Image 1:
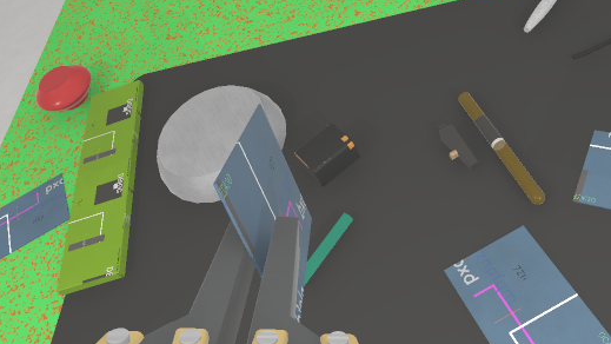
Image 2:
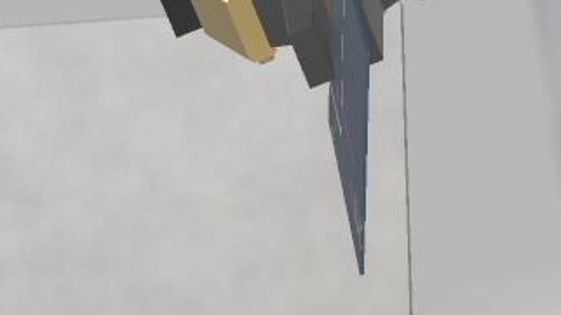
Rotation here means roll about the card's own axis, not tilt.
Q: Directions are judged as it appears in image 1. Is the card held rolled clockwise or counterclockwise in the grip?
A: Counterclockwise
